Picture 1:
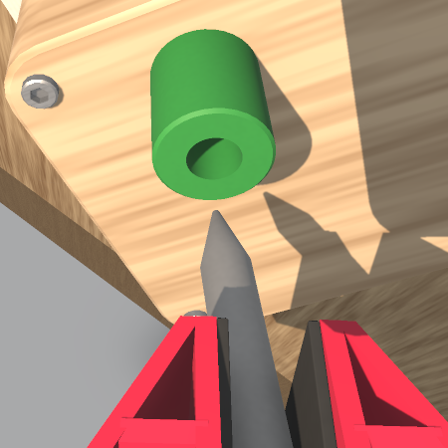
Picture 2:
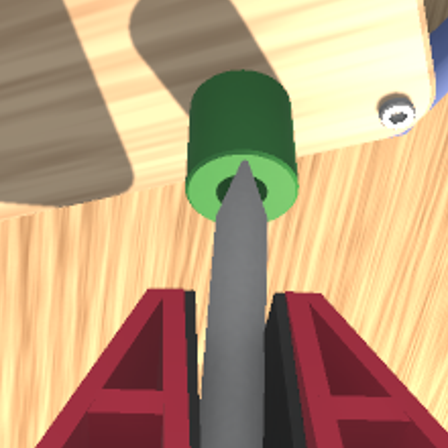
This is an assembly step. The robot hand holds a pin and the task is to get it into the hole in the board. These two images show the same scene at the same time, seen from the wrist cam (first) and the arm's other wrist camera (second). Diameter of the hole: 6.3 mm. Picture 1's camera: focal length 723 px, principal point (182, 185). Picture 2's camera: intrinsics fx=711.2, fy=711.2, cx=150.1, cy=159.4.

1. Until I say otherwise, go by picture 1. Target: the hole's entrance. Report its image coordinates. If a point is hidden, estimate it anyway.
(214, 159)

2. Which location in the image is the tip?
(215, 212)

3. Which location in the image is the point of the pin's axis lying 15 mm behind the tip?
(235, 315)

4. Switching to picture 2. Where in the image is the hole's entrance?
(241, 192)

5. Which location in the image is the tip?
(244, 162)

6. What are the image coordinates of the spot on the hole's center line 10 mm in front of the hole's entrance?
(242, 258)

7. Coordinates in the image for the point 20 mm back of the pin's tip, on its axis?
(236, 318)

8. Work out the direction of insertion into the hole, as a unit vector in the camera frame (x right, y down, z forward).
[0.08, -0.70, 0.71]

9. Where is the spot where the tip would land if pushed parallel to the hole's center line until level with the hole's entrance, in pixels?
(244, 152)

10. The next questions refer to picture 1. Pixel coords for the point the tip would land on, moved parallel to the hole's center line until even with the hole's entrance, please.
(214, 202)

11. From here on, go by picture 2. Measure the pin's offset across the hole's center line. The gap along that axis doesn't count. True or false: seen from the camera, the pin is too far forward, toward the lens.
True

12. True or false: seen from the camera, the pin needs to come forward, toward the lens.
False

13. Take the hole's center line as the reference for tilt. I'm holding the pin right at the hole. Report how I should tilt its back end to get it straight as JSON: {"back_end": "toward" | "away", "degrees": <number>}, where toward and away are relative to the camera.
{"back_end": "toward", "degrees": 3}

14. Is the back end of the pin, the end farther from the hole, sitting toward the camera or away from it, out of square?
Away from it

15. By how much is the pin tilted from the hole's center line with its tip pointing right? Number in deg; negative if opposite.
3

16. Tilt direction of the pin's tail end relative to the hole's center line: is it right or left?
Left

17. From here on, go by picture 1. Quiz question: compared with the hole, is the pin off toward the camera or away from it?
Away from it

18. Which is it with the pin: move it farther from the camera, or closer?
Move it closer to the camera, 6.8 mm.

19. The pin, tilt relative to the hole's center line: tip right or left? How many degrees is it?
3 deg left

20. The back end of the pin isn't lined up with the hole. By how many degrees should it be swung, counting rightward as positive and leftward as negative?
-3°
